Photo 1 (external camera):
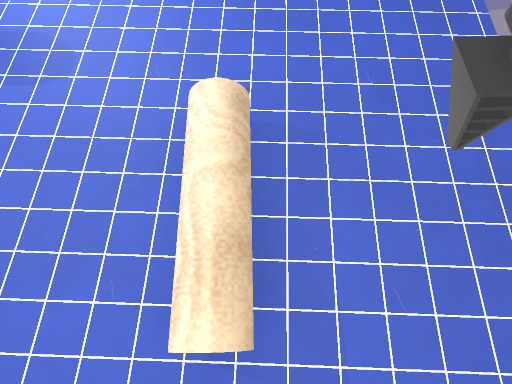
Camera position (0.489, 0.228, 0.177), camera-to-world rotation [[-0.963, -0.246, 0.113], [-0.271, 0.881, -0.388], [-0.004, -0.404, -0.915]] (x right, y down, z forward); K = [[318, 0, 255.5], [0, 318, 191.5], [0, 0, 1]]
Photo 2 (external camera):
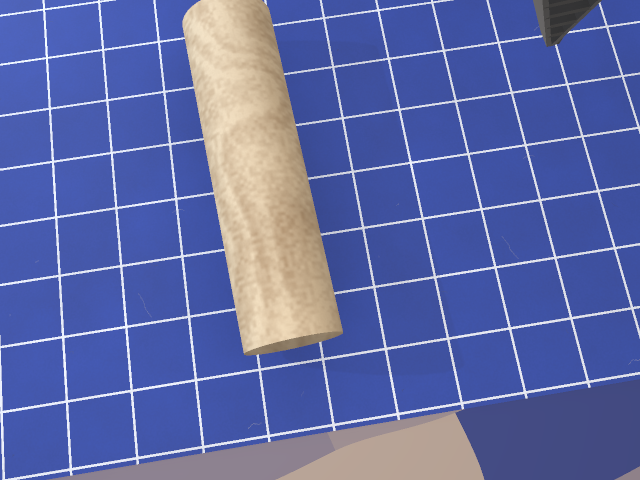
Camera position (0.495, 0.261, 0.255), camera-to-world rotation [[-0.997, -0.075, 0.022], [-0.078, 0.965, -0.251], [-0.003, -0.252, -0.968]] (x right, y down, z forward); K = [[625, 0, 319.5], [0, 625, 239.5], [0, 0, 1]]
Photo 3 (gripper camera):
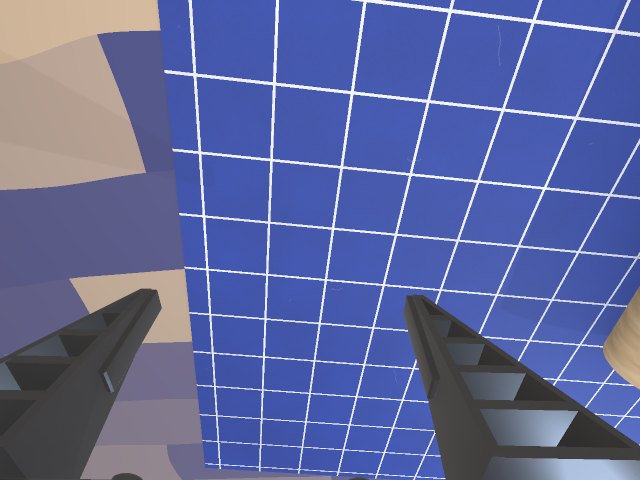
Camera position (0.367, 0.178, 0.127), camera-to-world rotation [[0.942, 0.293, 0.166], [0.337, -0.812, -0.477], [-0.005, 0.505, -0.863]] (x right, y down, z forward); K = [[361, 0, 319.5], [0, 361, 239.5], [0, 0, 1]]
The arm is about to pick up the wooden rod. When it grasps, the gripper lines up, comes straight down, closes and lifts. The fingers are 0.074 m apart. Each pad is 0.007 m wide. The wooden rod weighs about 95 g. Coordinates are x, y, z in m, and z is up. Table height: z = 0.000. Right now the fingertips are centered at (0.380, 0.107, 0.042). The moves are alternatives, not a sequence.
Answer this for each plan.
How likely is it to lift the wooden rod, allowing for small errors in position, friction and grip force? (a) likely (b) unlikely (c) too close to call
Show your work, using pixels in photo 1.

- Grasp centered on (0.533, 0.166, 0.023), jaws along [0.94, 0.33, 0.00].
Open fingertips: (139, 190) and (277, 182)
Their height above the table: 0.023 m
Way in: clear.
The fingers overlap it by 0.015 m from their tips.
Width at the pads: 0.036 m
Once gripped, the pads press on it about 15° from head-on.
Weight: about 95 g
Center of mass: (216, 204), 0.009 m horizontally from the middle of where it's gripped
The pads can hold that.
Answer: a

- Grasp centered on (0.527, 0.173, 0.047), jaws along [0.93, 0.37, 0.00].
Open fingertips: (127, 190) and (289, 174)
Their height above the table: 0.047 m
Way in: clear.
Between the pads: nothing. They close 0.009 m short of it.
Answer: b

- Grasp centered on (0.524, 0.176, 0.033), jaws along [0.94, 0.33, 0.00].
Open fingertips: (141, 205) and (292, 196)
Their height above the table: 0.033 m
Way in: clear.
The fingers overlap it by 0.004 m from their tips.
They meet a corner or a slope.
That's too steep for friction to hold.
Answer: b

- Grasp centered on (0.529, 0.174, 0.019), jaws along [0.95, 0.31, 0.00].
Open fingertips: (144, 207) and (281, 201)
Their height above the table: 0.019 m
Way in: clear.
The fingers overlap it by 0.019 m from their tips.
Width at the pads: 0.037 m
Once gripped, the pads press on it head-on.
Weight: about 95 g
Center of mass: (216, 204), 0.001 m horizontally from the middle of where it's gripped
The pads can hold that.
Answer: a

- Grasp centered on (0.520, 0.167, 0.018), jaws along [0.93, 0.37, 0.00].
Open fingertips: (163, 205) and (298, 191)
Their height above the table: 0.018 m
Way in: clear.
The fingers overlap it by 0.020 m from their tips.
Width at the pads: 0.038 m
Once gripped, the pads press on it about 5° from head-on.
Weight: about 95 g
Center of mass: (216, 204), 0.003 m horizontally from the middle of where it's gripped
The pads can hold that.
Answer: a
